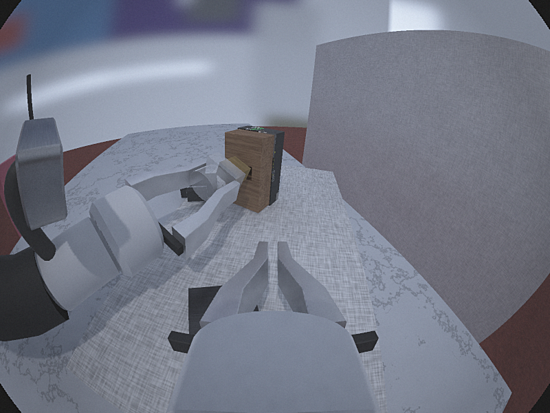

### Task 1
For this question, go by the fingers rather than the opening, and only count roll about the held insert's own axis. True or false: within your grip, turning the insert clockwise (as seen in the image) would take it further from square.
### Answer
True

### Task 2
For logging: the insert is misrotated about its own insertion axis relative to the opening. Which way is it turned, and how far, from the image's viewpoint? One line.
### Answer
clockwise 23 degrees

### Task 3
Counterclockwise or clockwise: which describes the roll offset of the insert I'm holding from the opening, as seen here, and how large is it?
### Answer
Clockwise, 23°.

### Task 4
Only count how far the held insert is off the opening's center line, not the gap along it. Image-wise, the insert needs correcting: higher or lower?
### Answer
Lower

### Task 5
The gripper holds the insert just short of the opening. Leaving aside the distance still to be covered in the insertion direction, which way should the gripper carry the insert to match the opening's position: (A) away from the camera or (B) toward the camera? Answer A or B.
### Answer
A

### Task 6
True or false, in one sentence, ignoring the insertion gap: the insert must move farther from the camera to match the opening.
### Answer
True, it must move farther from the camera.

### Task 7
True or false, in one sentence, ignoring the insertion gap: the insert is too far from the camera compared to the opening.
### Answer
False, it is not too far from the camera.
